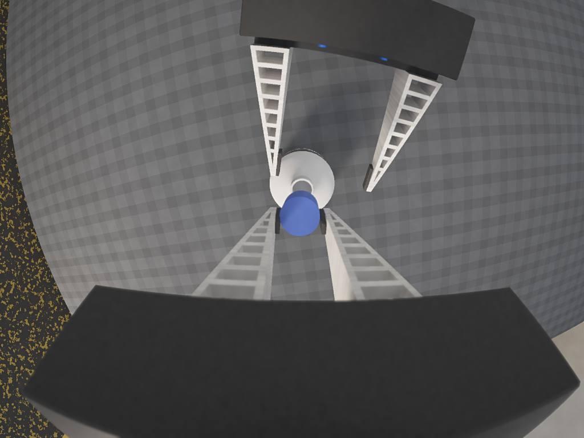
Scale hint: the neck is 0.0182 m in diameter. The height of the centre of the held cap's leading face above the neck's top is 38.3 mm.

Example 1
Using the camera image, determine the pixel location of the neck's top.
[302, 190]
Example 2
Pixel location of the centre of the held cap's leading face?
[300, 207]
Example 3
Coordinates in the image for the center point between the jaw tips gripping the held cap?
[299, 213]
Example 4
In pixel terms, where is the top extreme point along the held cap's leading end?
[301, 190]
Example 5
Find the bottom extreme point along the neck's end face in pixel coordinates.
[301, 201]
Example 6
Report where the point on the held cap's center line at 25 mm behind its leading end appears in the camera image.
[299, 216]
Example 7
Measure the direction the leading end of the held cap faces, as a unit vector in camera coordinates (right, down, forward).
[0.06, -0.23, 0.97]
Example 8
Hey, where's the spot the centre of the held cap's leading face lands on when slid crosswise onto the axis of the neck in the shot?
[301, 203]
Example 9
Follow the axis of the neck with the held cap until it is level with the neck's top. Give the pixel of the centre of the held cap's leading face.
[301, 193]
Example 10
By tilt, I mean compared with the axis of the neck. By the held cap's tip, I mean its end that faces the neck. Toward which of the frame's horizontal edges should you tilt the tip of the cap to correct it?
Toward the top edge
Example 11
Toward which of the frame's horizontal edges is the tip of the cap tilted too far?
Toward the bottom edge
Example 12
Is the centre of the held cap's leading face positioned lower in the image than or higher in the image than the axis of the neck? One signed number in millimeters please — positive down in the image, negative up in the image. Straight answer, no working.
2.9
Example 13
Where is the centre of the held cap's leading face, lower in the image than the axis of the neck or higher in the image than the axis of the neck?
Lower
